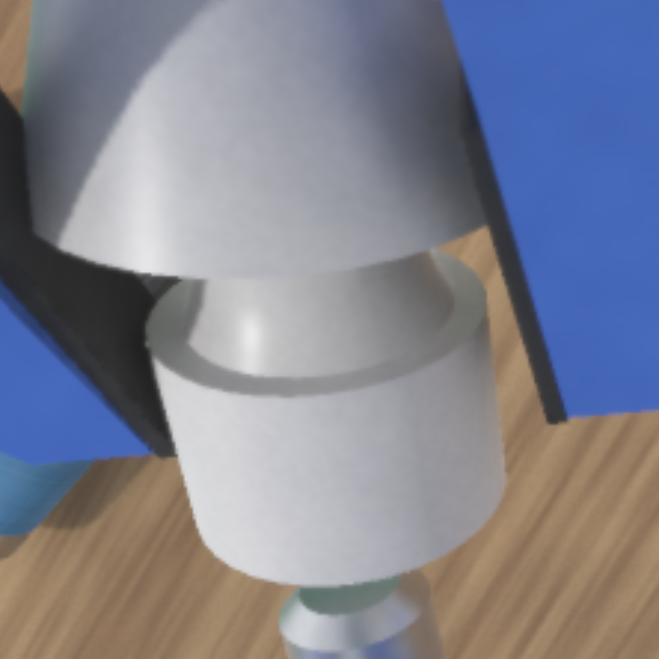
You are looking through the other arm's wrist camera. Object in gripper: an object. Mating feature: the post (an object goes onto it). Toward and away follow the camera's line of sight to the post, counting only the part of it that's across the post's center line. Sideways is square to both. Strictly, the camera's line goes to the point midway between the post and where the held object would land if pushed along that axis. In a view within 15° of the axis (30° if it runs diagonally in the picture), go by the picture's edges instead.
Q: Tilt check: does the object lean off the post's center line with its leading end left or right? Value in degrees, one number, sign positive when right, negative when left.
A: -3
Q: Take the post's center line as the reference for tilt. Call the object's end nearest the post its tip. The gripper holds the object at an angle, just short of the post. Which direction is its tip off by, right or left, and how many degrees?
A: Left, 3 degrees
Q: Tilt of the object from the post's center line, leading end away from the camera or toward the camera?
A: Away
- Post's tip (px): (350, 584)
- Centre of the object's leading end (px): (356, 491)
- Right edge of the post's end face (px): (400, 571)
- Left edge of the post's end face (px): (299, 597)
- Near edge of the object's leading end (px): (380, 582)
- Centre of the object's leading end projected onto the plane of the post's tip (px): (379, 582)
